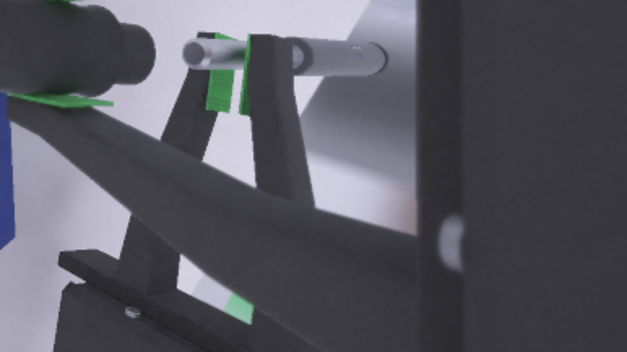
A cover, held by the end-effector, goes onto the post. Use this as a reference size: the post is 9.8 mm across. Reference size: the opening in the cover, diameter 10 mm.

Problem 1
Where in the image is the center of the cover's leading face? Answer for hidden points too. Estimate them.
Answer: x=131, y=54
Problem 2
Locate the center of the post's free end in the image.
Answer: x=193, y=53
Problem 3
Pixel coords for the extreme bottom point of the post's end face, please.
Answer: x=193, y=65
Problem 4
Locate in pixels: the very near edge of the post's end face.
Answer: x=204, y=53
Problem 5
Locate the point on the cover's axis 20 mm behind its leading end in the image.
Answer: x=79, y=49
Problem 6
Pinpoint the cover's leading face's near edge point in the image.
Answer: x=156, y=55
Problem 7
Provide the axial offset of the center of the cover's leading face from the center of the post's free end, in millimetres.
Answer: 21
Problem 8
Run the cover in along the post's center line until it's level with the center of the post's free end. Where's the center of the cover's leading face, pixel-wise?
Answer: x=172, y=55
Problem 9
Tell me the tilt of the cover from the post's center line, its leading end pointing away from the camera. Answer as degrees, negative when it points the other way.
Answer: -7
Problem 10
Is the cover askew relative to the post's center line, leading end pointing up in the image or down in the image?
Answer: down
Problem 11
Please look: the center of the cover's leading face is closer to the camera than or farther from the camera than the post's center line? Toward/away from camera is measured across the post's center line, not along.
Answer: farther
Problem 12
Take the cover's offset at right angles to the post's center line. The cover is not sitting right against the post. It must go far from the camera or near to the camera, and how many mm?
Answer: Near to the camera, by 7 mm.
